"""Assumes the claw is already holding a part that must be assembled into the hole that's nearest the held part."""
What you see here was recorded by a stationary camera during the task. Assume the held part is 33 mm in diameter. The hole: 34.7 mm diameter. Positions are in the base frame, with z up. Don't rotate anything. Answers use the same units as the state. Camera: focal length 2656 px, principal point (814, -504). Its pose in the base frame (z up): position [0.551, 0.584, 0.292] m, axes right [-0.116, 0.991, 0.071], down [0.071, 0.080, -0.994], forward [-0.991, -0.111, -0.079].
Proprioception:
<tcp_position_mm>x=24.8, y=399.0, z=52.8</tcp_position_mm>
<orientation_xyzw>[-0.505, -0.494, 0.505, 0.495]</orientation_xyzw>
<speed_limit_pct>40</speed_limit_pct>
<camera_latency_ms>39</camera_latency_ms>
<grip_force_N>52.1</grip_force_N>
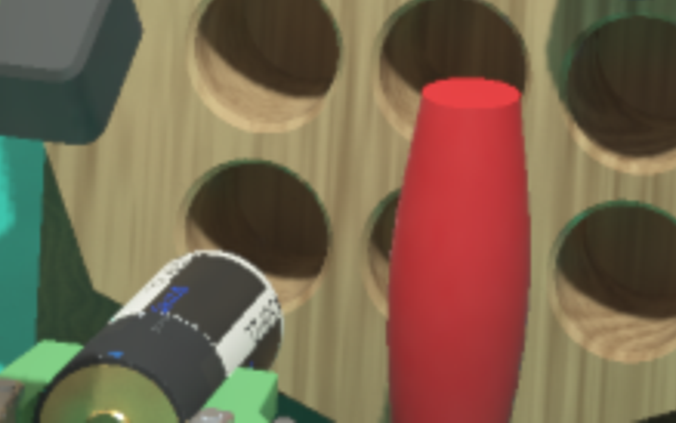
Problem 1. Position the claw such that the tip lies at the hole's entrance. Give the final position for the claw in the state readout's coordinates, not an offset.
x=0.0, y=399.5, z=63.3
